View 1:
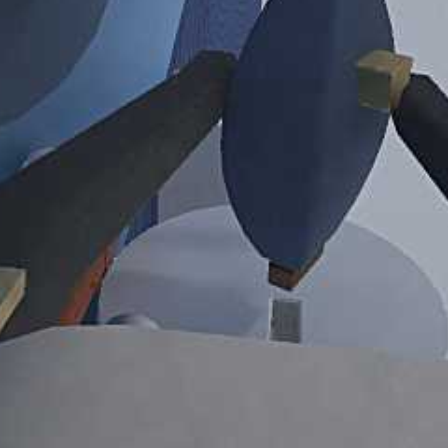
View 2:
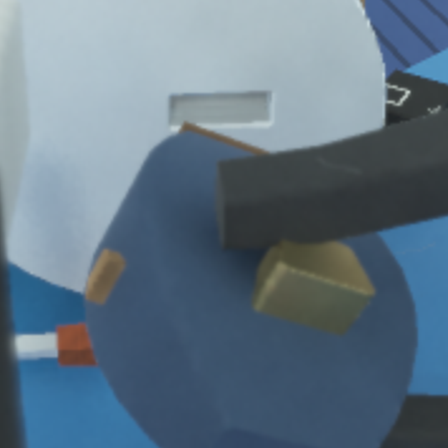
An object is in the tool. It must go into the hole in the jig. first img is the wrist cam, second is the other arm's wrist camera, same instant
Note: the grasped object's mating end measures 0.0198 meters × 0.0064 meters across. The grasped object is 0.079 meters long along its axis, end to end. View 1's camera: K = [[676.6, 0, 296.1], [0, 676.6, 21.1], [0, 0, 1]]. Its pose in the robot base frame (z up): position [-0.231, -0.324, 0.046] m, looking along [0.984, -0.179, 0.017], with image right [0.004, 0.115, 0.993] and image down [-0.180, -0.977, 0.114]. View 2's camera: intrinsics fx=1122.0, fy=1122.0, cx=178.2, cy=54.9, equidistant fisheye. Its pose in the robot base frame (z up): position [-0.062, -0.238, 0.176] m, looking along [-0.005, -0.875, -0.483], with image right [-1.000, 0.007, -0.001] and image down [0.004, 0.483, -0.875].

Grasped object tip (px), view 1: (296, 268)
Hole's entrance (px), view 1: (285, 325)
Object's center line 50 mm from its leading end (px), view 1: (318, 85)
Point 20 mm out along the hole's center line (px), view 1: (293, 257)
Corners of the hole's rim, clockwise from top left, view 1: (272, 298), (299, 301), (298, 355), (268, 352)
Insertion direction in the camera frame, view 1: [-0.11, 0.96, 0.24]
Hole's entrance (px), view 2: (221, 110)
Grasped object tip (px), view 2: (222, 149)
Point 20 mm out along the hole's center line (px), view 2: (232, 165)
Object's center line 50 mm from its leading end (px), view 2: (255, 328)
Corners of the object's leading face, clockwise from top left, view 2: (185, 121), (272, 152), (258, 176), (171, 146)
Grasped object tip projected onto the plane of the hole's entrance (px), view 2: (214, 106)
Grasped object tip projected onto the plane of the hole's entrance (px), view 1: (289, 321)
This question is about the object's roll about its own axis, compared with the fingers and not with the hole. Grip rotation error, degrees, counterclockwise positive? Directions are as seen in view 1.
-25°
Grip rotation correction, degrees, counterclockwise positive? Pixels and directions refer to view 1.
+25°
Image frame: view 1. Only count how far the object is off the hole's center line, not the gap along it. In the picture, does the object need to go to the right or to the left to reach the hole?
It needs to go to the left.
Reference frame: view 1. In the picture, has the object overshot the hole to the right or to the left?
It has overshot to the right.
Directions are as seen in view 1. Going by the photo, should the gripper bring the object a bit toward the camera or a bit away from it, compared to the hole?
A bit toward the camera, 1.5 mm.
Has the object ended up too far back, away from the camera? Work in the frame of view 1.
Yes
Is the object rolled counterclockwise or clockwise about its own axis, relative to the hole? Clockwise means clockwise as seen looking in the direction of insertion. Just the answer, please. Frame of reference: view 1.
Clockwise
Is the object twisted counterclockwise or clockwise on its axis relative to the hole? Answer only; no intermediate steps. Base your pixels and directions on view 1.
Clockwise
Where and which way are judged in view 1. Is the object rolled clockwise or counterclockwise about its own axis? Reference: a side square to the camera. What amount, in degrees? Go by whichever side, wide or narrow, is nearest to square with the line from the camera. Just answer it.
Clockwise, 22°
